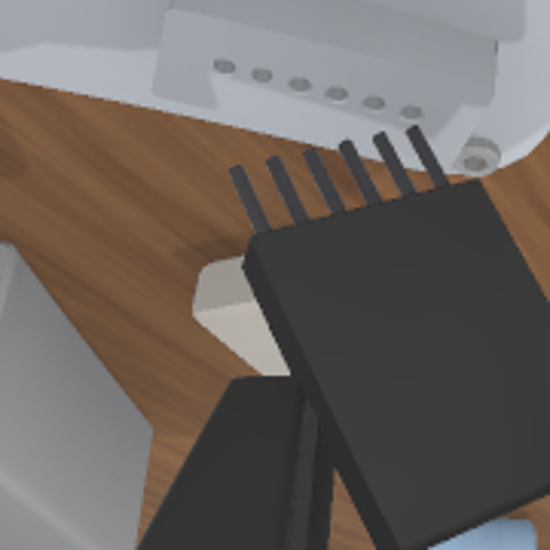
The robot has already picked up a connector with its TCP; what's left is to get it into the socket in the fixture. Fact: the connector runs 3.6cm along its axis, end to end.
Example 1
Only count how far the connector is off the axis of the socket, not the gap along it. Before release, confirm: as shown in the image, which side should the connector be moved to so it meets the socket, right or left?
Left
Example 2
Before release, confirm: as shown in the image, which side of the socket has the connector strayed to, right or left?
Right
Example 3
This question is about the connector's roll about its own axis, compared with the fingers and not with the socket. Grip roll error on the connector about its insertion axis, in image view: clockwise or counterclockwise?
clockwise
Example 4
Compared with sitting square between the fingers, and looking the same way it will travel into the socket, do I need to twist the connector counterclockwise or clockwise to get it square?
counterclockwise
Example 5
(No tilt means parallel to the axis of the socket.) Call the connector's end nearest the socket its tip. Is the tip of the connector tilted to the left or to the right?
The tip is tilted to the left.
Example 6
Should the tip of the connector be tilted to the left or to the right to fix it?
The tip should be tilted to the right.
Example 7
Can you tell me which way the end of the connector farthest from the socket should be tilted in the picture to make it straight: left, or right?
Left
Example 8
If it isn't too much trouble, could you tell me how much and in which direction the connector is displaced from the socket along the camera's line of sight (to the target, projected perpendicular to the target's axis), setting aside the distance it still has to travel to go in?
1.7 mm away from the camera
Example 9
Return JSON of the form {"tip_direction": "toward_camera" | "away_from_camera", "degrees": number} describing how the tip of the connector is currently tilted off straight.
{"tip_direction": "toward_camera", "degrees": 2.1}
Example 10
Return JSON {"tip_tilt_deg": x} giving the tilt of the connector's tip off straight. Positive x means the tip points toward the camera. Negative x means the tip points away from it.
{"tip_tilt_deg": 2.1}
